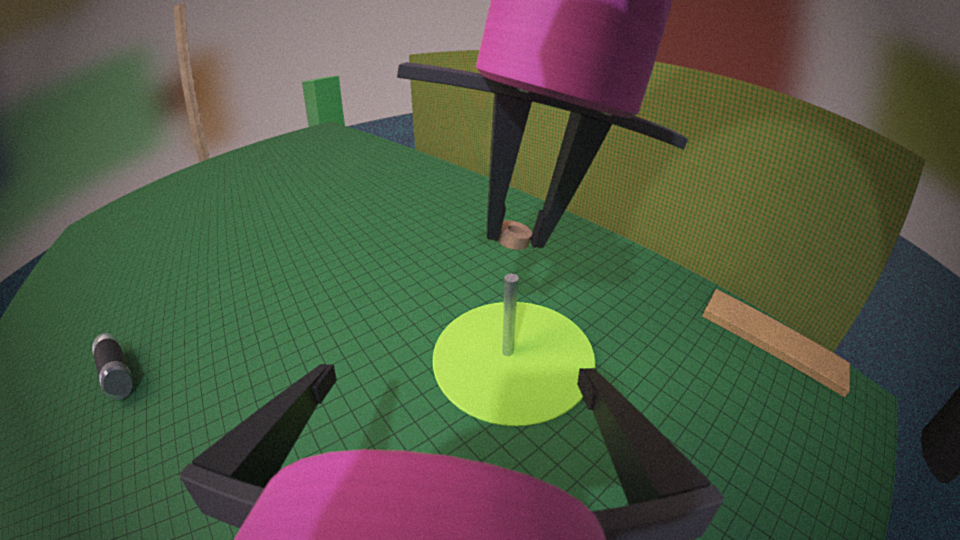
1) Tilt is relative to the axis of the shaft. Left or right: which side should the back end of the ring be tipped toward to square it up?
Left
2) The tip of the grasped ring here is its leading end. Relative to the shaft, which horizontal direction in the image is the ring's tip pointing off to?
Left
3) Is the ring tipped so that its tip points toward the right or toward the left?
Its tip points toward the left.
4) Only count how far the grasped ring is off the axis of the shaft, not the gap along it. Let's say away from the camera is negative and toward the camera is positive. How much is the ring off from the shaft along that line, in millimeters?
-6 mm
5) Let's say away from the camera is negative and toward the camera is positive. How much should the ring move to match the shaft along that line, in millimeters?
+6 mm
